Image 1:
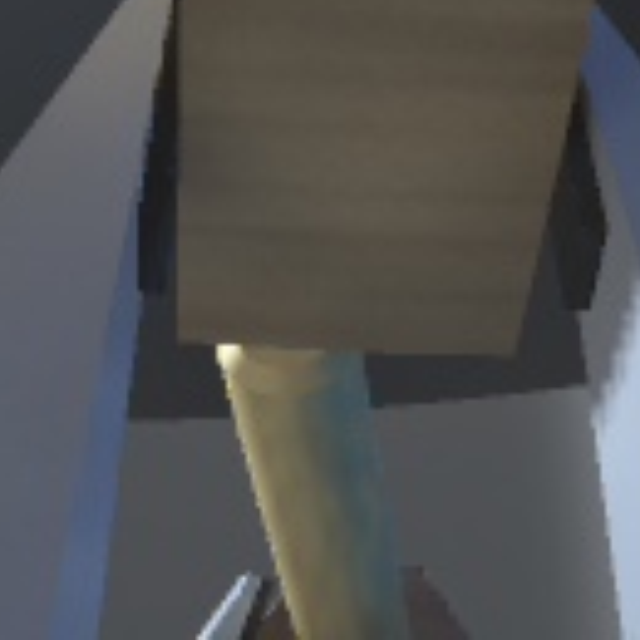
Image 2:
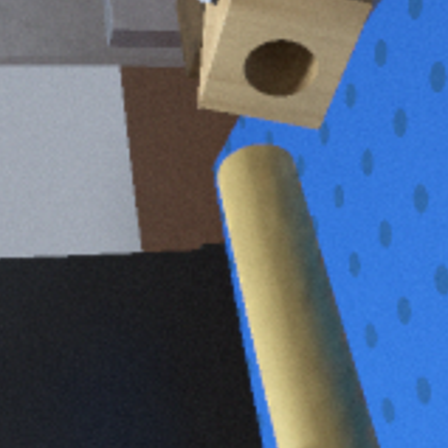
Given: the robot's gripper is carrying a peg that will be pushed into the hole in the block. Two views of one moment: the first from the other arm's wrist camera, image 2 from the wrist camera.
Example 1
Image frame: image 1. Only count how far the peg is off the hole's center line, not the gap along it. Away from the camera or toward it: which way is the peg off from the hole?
away
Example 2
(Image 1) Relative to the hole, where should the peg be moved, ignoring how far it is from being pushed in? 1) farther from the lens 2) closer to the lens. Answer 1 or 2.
2
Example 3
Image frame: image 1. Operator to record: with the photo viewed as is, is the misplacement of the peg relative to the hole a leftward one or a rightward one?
Leftward
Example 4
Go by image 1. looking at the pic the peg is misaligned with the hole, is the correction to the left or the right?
to the right
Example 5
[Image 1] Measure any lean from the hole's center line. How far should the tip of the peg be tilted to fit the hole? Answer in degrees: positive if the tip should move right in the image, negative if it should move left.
+10°
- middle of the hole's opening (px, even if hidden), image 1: [353, 175]
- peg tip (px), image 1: [285, 329]
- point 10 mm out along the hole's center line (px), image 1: [345, 248]
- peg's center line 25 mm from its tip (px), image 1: [315, 468]
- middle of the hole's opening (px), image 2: [280, 68]
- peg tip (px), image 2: [254, 163]
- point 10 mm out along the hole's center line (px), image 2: [281, 102]
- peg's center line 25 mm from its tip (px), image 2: [283, 276]
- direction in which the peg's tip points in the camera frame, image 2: [-0.24, -0.73, 0.64]
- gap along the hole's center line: 25 mm
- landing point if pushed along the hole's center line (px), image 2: [254, 71]
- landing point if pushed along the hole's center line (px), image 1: [299, 156]
